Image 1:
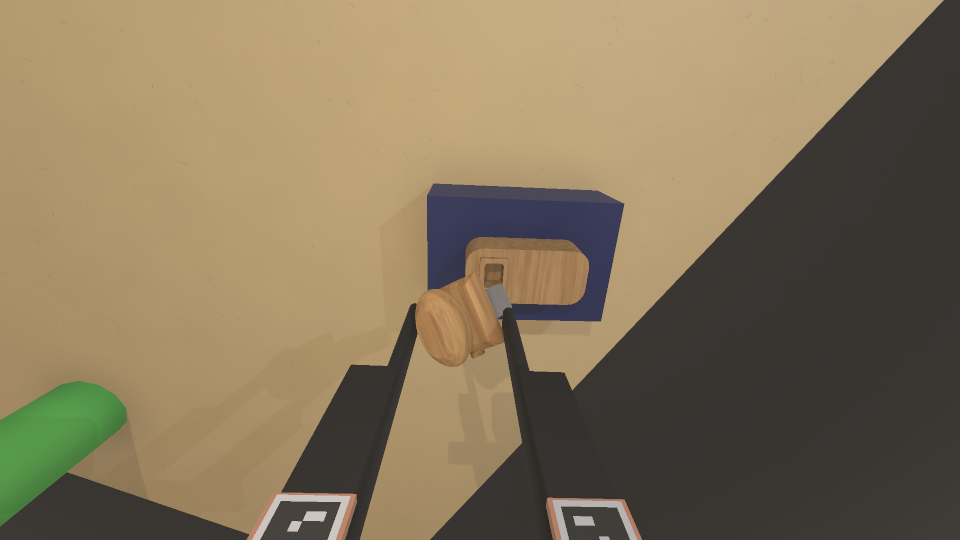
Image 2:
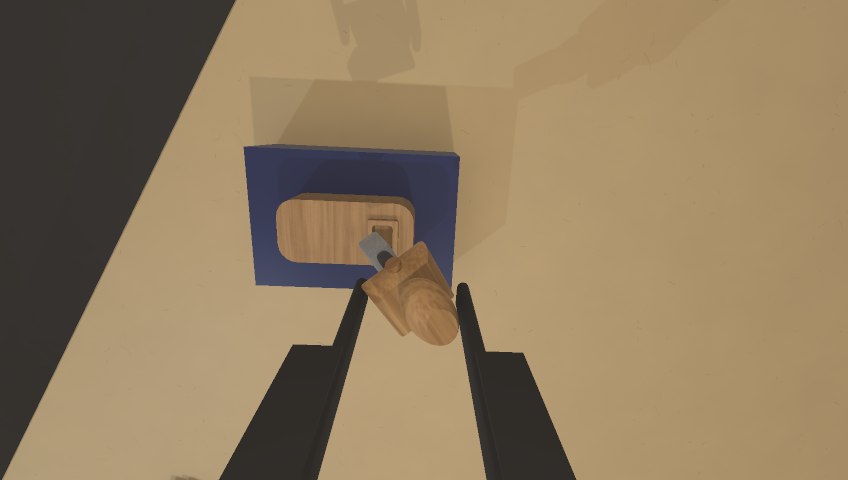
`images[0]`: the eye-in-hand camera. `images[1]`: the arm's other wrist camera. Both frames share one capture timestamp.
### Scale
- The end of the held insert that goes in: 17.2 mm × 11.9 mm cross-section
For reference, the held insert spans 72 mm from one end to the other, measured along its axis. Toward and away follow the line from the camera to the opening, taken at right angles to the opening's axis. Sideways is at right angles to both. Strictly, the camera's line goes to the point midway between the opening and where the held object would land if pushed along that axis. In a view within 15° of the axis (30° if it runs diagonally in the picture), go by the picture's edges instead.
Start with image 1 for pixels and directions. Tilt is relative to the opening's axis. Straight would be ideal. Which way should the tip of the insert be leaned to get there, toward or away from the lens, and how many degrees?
Toward the lens, 19°

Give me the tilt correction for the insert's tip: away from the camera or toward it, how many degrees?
Toward the camera, 19°

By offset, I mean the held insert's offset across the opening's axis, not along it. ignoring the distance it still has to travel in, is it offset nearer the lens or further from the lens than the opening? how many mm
further from the lens, 4 mm

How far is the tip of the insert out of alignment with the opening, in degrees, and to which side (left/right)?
26 degrees, right

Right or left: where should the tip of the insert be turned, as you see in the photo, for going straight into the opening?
left

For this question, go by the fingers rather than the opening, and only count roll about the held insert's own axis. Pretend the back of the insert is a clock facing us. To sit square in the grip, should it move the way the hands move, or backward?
It should move the way the hands move, 30°.

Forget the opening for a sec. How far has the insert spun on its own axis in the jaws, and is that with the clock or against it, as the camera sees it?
30 degrees against the clock

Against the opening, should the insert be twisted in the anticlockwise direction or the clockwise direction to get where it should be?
clockwise

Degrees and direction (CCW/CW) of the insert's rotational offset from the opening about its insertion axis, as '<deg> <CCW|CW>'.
32 CCW
